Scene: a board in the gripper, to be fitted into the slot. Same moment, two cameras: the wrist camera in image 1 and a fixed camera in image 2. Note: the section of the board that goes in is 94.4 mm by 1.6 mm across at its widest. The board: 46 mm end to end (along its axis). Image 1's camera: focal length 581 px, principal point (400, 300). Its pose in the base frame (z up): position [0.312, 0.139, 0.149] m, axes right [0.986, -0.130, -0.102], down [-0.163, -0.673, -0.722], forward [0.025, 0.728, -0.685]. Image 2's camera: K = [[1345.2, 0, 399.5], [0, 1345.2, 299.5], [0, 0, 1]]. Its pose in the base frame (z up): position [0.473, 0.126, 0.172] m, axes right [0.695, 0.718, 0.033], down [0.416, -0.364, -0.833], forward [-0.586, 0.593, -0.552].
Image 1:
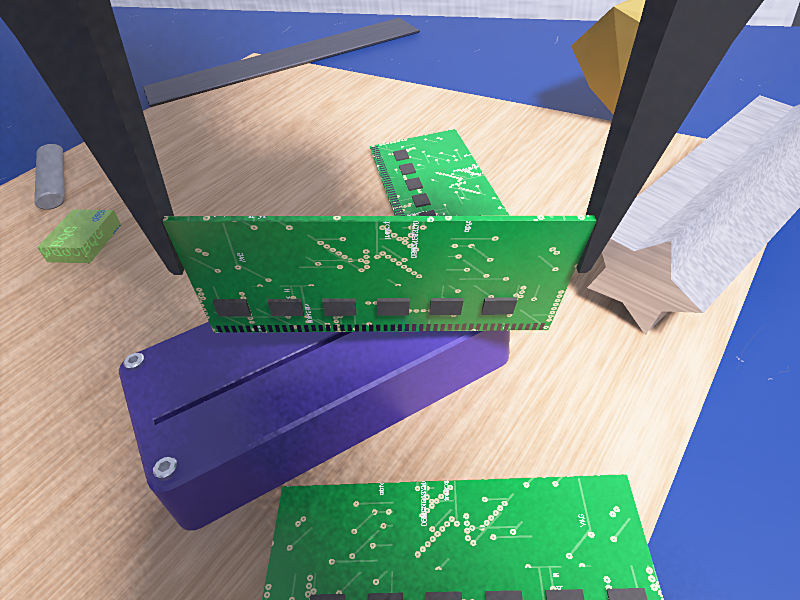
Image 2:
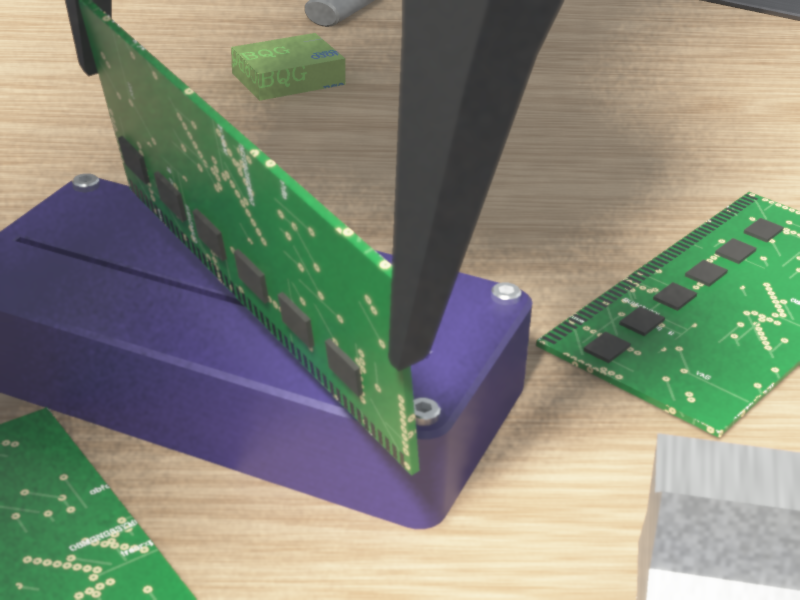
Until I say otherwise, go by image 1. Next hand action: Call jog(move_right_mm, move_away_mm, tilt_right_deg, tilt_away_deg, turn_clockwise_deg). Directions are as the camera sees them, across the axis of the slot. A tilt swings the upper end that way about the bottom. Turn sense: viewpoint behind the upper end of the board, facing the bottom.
jog(-21.4, 7.8, -4, 13, -29)
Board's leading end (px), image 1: (382, 329)
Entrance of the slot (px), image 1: (311, 347)
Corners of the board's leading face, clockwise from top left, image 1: (223, 328), (539, 325), (539, 330), (222, 333)
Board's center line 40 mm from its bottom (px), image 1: (382, 236)
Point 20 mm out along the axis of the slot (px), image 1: (296, 299)
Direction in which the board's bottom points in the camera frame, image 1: [-0.02, 0.57, 0.82]
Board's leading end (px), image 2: (259, 315)
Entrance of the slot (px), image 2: (211, 292)
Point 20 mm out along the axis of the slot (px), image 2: (206, 206)
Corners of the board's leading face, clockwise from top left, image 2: (135, 195), (142, 192), (410, 462), (402, 467)
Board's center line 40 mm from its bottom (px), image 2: (226, 148)
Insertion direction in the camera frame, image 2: [-0.03, 0.83, 0.55]
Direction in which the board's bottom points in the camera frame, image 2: [0.06, 0.69, 0.72]
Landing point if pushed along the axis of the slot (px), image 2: (260, 351)
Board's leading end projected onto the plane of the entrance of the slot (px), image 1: (386, 348)
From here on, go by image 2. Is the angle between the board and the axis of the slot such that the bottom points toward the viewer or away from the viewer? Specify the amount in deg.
Away, 12°
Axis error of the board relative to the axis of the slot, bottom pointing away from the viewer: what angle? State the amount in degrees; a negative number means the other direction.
12
